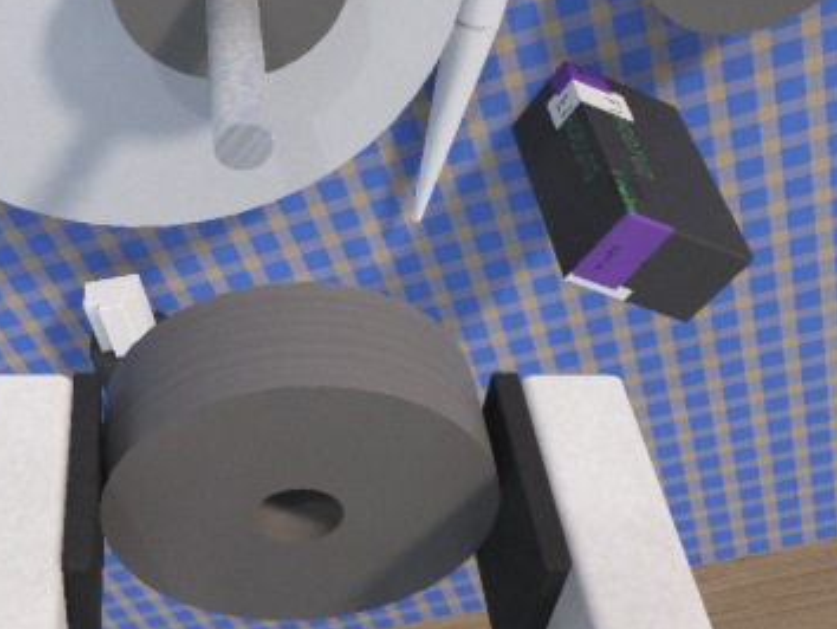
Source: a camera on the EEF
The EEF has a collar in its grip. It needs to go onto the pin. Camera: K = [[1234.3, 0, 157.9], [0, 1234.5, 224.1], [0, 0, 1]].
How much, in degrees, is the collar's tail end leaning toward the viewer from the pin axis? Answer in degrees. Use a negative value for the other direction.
0
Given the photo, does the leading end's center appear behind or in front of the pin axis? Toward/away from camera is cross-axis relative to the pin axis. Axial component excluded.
In front
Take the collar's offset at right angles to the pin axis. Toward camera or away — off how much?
1.5 mm toward the camera.
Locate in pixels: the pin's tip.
x=243, y=147
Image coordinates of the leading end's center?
x=287, y=410
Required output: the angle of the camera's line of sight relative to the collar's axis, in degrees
51°
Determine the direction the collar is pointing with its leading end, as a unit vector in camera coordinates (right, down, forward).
[0.00, -0.67, 0.74]
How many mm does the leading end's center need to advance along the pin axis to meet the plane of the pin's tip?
43.1 mm
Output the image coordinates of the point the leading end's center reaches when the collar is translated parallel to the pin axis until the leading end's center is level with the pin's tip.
x=260, y=136
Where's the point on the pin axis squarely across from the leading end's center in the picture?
x=266, y=422
